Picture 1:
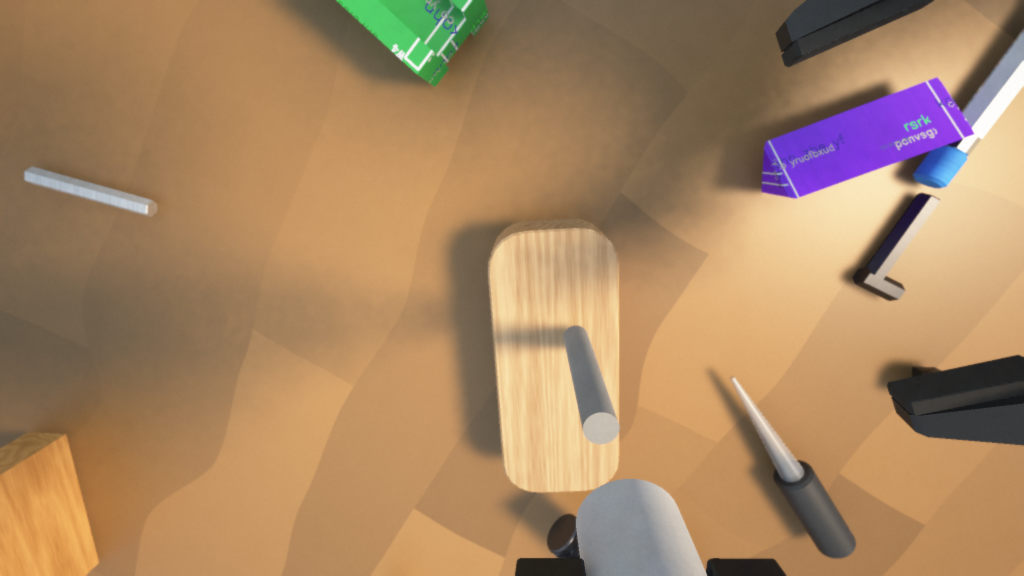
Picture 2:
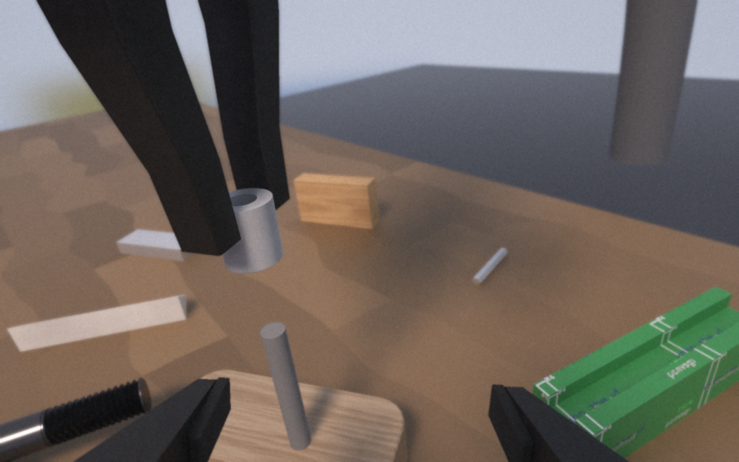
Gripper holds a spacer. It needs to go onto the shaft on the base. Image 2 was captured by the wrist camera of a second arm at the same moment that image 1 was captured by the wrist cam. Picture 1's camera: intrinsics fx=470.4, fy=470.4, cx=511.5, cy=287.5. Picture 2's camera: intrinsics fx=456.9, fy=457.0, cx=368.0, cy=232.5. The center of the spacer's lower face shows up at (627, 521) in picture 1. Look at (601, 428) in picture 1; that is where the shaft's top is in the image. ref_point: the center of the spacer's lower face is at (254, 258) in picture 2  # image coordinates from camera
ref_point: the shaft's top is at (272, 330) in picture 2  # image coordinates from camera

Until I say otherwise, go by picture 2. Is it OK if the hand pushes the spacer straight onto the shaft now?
Yes. It's lined up and straight, so push it straight on.
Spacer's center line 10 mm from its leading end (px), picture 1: (641, 573)
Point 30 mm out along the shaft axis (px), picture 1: (631, 537)
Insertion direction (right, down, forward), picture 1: [0.02, -0.28, 0.96]
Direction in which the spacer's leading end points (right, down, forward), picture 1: [0.03, -0.26, 0.96]
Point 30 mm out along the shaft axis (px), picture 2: (252, 248)
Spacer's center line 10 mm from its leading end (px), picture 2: (247, 227)
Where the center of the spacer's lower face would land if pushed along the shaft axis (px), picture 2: (272, 330)
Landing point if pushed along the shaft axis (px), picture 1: (601, 428)
